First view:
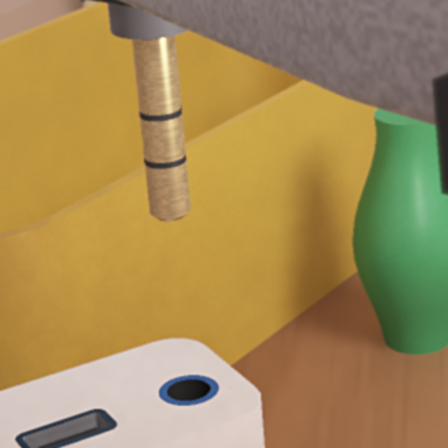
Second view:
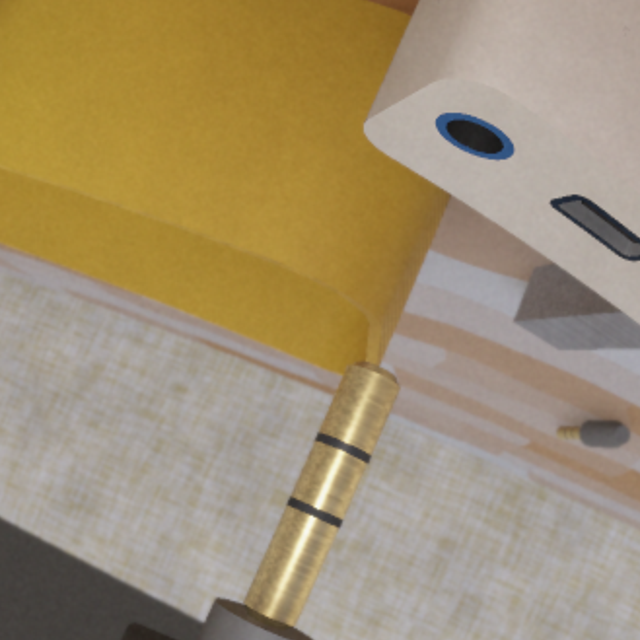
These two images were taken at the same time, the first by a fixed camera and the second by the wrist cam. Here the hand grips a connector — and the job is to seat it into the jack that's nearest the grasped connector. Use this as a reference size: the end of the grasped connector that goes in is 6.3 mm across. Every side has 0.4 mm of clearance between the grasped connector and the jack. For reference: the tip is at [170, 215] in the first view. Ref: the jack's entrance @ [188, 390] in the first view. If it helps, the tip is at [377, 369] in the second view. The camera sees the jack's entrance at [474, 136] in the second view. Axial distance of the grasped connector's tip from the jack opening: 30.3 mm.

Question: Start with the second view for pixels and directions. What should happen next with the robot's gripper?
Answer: It's lined up and straight, so slide it straight in.
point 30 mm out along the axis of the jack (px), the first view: [172, 217]
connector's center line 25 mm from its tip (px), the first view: [155, 59]
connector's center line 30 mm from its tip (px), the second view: [266, 621]
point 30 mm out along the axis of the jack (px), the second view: [378, 366]
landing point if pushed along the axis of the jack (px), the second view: [474, 137]
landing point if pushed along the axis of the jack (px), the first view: [187, 389]
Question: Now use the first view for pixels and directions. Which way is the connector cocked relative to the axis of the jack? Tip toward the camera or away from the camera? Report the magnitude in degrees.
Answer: 0 degrees
